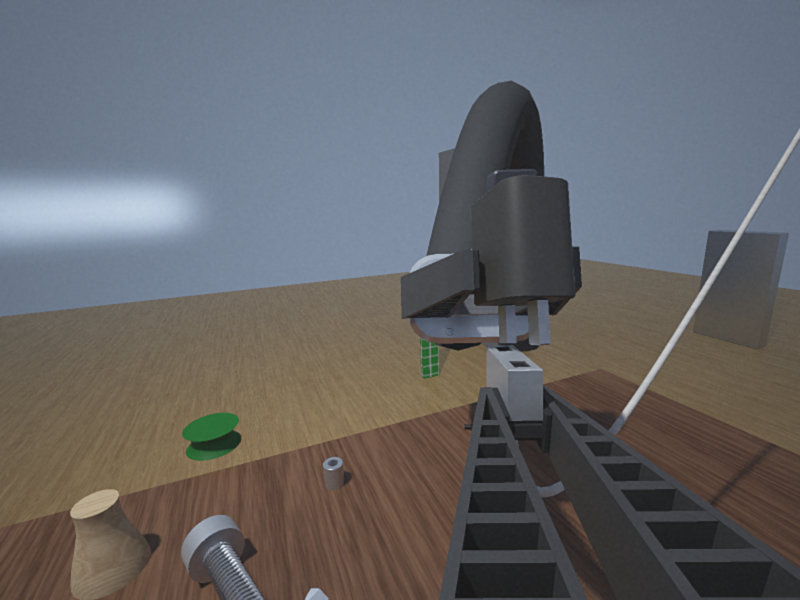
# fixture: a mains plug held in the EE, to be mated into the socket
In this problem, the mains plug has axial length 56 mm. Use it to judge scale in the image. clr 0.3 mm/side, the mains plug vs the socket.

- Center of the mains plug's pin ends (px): (522, 344)
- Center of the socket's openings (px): (511, 355)
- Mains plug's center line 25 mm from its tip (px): (519, 277)
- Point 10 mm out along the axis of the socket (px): (511, 328)
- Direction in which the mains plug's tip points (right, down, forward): [0.02, 1.00, -0.09]
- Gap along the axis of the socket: 3.2 mm
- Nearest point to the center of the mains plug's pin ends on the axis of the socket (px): (511, 347)
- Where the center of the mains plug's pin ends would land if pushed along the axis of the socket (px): (522, 353)

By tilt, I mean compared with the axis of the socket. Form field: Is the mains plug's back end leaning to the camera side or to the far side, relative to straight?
The back end leans 10.7° to the far side.

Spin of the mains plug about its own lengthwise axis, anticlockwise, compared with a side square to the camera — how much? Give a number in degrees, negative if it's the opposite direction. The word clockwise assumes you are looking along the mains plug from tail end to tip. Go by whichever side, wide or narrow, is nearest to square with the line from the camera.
30.1

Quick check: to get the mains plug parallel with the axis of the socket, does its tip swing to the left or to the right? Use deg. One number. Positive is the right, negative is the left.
-2.7

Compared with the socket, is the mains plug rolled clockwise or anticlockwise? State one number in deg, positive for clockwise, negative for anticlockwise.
-14.6

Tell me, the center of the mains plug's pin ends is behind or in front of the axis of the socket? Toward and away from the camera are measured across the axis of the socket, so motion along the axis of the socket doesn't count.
Behind

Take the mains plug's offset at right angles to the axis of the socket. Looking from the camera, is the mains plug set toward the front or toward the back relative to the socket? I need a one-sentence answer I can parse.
It is set toward the back.

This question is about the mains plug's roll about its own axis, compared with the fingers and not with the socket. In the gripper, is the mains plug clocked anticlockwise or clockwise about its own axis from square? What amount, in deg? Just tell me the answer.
Anticlockwise, 14.6°
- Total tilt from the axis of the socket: 11.0°
